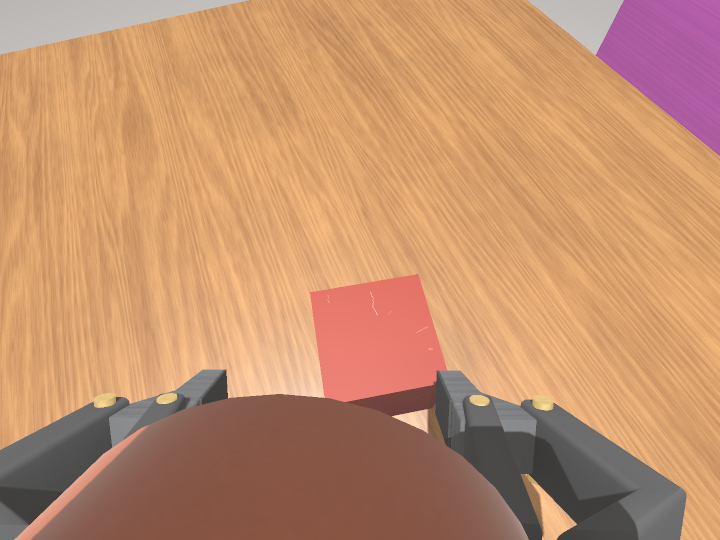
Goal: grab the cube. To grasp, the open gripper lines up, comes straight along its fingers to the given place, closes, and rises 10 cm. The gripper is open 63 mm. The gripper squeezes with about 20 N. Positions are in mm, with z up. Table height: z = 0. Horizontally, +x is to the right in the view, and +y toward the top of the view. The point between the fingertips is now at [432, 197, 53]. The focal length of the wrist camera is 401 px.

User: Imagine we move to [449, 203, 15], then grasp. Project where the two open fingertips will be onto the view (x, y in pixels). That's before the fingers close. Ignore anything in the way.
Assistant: [299, 397] and [461, 398]

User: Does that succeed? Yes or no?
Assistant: Yes

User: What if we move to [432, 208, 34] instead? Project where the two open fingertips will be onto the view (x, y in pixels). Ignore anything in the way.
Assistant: [248, 372] and [424, 373]

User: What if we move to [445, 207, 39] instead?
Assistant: [279, 371] and [462, 372]
